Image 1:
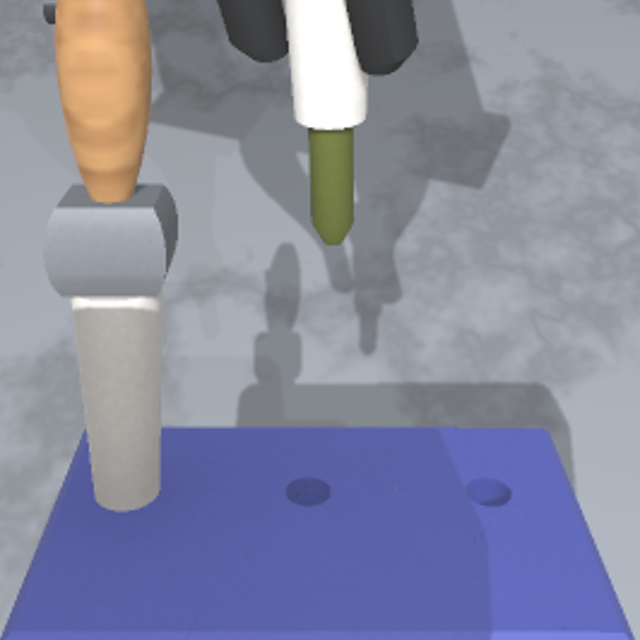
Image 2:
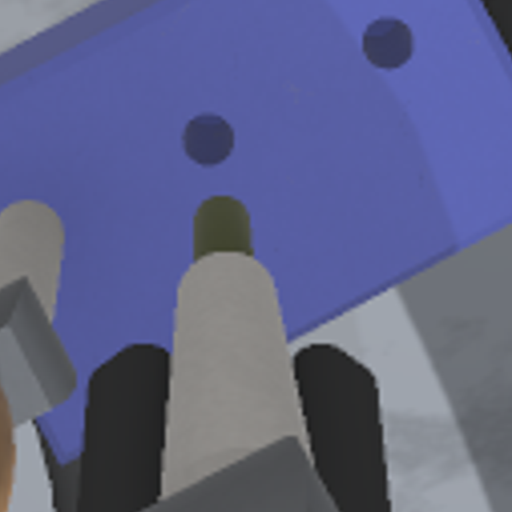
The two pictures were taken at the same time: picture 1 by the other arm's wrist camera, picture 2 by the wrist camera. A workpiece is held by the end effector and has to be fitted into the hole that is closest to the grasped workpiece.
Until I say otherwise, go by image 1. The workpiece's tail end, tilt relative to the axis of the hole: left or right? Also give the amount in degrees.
1.8° left
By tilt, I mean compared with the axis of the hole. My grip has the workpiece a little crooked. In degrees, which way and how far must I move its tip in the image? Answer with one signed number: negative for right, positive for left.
1.8°
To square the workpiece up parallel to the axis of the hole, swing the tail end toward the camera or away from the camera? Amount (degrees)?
7.0° away
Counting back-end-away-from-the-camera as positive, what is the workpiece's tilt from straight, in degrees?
-7.0 degrees
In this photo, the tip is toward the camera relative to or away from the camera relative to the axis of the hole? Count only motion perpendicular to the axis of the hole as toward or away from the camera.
Away
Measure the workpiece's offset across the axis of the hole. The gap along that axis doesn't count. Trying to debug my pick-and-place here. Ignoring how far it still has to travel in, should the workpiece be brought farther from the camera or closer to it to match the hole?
Closer
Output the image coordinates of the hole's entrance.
(308,491)
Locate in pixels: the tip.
(333,240)
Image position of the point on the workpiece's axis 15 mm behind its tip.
(330,105)
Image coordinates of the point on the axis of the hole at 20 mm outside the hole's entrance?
(309,326)
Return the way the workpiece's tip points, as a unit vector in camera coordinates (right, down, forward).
[0.02, 0.92, 0.39]
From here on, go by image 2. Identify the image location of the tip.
(220,208)
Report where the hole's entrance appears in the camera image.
(208,139)
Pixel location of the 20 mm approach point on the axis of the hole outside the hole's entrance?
(206,208)
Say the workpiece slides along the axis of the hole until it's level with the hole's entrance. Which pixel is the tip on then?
(220,109)
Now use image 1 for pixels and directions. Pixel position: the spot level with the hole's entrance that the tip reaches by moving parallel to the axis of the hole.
(330,480)
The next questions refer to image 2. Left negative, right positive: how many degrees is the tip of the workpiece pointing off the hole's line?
-1.7°
